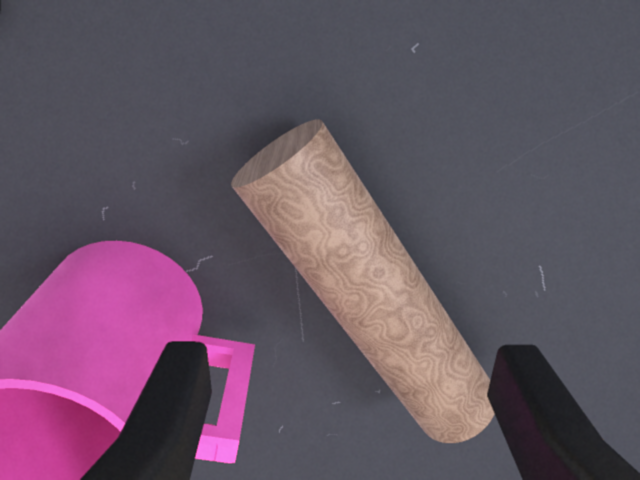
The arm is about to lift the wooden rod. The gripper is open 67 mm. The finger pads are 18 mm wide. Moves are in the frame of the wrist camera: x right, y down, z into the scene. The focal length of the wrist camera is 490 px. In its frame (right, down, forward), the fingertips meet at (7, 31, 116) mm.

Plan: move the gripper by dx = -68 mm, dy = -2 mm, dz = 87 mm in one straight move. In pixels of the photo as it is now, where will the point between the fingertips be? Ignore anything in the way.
(174, 310)

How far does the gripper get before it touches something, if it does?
About 58 mm

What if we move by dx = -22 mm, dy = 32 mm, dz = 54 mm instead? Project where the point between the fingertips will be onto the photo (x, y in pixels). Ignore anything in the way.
(277, 423)

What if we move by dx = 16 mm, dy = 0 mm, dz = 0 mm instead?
(417, 372)

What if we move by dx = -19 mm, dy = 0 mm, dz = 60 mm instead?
(289, 326)

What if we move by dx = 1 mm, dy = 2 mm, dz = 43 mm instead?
(345, 341)
